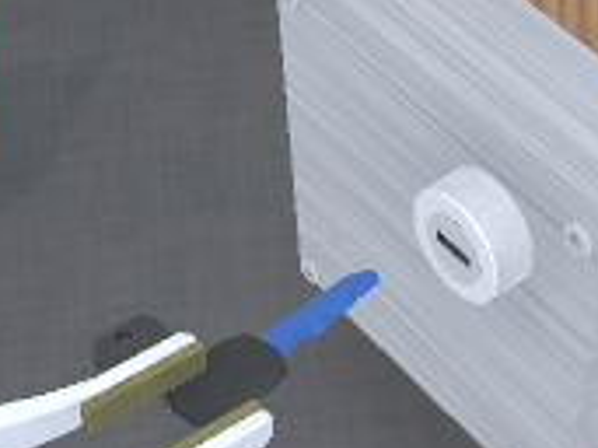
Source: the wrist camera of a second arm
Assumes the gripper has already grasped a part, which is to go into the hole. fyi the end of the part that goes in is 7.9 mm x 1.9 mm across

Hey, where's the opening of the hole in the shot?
x=453, y=248
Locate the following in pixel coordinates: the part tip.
x=374, y=275
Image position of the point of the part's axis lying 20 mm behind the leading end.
x=281, y=340
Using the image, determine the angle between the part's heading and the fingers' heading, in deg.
8.5
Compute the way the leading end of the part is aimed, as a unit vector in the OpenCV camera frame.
[0.78, -0.58, 0.24]
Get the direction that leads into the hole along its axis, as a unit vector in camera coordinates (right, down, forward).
[0.78, -0.56, 0.29]
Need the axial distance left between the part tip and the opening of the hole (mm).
14
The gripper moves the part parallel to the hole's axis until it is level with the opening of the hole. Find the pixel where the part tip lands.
x=437, y=234
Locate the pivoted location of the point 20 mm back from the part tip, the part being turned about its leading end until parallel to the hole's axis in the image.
x=280, y=336
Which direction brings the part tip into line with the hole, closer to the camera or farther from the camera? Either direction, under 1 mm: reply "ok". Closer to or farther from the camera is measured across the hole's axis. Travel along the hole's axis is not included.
Closer
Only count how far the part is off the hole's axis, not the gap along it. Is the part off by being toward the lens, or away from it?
Away from the lens, 2 mm.
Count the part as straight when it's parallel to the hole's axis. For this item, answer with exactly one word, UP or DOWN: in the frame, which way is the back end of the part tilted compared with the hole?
DOWN
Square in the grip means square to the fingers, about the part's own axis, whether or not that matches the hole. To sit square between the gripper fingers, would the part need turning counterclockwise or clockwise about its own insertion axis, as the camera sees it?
Clockwise
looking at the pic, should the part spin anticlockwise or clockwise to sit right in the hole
clockwise
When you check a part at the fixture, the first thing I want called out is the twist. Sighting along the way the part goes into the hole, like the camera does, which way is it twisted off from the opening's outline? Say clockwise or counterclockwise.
counterclockwise
